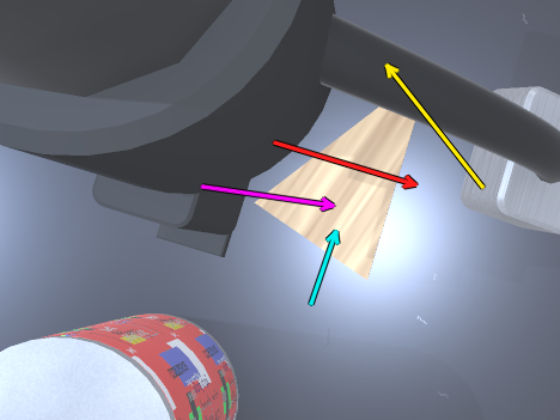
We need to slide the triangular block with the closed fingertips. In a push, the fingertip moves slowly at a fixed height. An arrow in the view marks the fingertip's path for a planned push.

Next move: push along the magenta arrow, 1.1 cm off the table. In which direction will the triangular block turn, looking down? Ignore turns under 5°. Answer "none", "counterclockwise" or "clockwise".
counterclockwise
